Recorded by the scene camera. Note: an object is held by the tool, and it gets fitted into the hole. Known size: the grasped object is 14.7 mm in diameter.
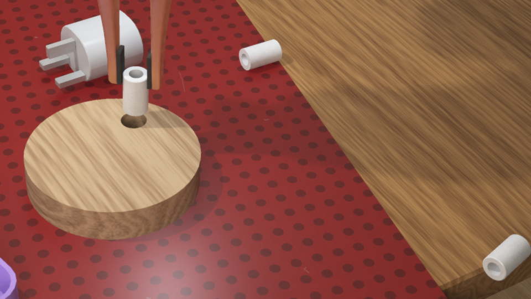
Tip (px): [135, 107]
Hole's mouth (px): [133, 120]
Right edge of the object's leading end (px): [148, 108]
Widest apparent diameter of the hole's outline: 26 px
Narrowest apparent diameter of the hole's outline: 16 px
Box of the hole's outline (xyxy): [120, 112, 146, 128]
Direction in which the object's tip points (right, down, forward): [-0.10, 0.74, 0.66]
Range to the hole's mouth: 61.3 cm
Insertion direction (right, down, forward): [-0.07, 0.77, 0.64]
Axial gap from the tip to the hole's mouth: 9.3 mm
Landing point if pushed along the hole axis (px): [135, 120]
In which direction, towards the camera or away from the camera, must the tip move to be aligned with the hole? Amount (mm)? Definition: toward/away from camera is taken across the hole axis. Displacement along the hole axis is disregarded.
Away, 0.3 mm
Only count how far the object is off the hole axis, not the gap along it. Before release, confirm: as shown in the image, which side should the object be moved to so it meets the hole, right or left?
Left
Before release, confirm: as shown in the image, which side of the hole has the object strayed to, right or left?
Right
